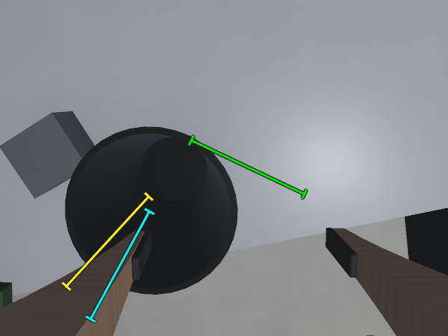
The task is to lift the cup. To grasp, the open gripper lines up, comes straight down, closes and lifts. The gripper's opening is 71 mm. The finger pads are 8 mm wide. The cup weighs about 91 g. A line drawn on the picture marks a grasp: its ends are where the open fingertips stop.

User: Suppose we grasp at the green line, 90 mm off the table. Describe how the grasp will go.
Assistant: A finger hits the cup on the way in.
